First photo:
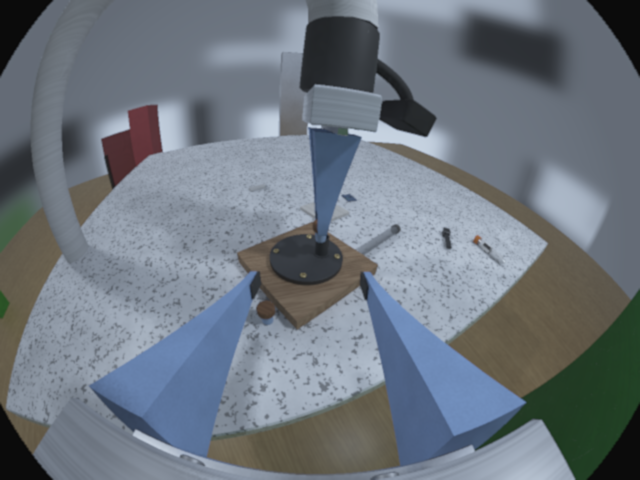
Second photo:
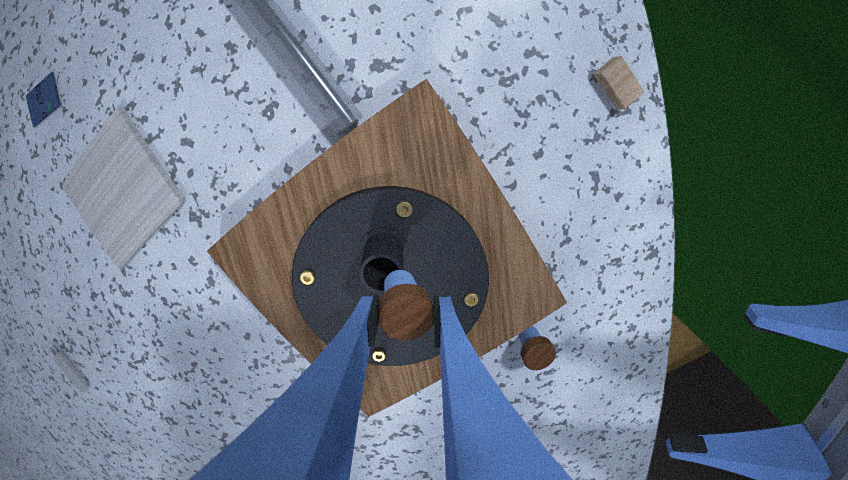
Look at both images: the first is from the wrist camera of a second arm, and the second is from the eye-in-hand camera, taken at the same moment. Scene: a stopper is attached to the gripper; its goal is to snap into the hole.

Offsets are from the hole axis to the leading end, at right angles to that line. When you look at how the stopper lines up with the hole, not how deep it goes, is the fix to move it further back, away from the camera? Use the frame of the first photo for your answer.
Yes
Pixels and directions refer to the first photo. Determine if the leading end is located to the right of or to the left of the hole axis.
left
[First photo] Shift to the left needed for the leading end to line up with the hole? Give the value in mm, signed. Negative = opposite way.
-2.2
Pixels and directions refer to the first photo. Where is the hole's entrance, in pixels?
(322, 236)
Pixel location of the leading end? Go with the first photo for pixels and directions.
(320, 239)
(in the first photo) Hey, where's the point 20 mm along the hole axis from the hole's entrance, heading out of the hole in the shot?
(324, 222)
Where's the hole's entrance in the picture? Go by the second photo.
(381, 274)
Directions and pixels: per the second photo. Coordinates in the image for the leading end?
(399, 283)
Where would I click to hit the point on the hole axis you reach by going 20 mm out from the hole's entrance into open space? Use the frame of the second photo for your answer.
(379, 300)
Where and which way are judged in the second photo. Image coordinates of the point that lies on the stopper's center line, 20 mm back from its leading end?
(406, 313)
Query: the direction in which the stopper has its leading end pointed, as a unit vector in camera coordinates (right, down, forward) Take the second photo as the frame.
[-0.16, -0.41, 0.90]
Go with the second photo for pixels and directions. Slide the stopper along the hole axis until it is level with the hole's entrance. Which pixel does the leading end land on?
(399, 282)
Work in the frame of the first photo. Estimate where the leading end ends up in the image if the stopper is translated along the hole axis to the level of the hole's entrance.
(320, 239)
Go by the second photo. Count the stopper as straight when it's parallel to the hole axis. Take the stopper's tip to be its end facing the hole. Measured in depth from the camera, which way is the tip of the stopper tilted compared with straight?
Toward the camera
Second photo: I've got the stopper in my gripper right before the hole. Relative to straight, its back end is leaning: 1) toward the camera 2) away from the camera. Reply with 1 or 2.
2
